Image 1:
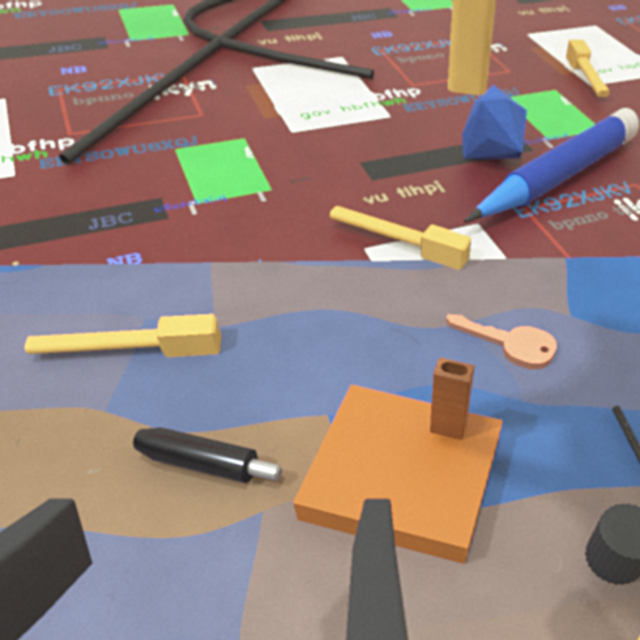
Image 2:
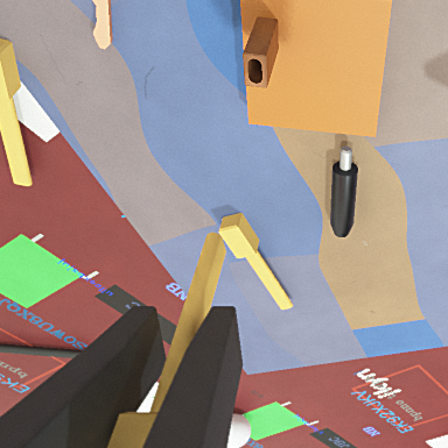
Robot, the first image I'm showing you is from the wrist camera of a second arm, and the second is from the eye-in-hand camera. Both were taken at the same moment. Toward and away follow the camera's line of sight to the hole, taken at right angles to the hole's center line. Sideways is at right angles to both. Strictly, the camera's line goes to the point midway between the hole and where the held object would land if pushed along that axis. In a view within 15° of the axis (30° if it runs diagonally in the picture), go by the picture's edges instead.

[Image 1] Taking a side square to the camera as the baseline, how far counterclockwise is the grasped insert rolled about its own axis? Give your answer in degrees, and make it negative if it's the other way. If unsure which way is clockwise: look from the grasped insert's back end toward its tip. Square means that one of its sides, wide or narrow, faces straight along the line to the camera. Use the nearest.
-5
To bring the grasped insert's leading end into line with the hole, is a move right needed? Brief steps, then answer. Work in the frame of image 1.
Tip at x=467, y=89, hole at x=454, y=368
Gap along the axis ≈ 83.6 mm
Pushed straight in, it lands at x=443, y=374
Its miss has a component of 10.0 px left
Scale that way ≈ 3.14 px/mm
Offset = 10.0 / 3.14 = 3.2 mm
Answer: yes
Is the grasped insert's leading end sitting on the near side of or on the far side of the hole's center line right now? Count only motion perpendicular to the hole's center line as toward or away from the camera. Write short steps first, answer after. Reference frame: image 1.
Image 1: tip at x=467, y=89, hole at x=454, y=368
Image 2: tip at x=216, y=244, hole at x=255, y=71
Let g be the gap along the axis, d the offset away from image 1's camera, and s the offset to the right in image 1
s ≈ -3.2 mm
In image 1 it looks 57.0 mm out along the axis: 0.71 g + 0.7 d + 0.01 s = 57.0
In image 2 it looks 4.3 mm across the axis (right is positive): -0.86 d - 0.5 s = 4.3
Solving: g = 83.4 mm, d = -3.1 mm
Answer: near side
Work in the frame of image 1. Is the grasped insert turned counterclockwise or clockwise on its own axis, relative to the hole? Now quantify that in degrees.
counterclockwise, 7°
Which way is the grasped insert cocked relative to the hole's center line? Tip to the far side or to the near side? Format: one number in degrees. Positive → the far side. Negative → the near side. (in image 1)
0
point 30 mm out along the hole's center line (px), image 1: x=462, y=292
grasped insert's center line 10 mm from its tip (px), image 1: x=471, y=33
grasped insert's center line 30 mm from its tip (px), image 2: x=186, y=342
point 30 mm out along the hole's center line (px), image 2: x=239, y=117
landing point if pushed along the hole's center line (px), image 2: x=266, y=79
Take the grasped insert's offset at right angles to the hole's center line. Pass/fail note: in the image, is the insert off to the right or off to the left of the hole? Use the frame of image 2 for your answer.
Off to the right
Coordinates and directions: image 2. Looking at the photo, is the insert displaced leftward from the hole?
No
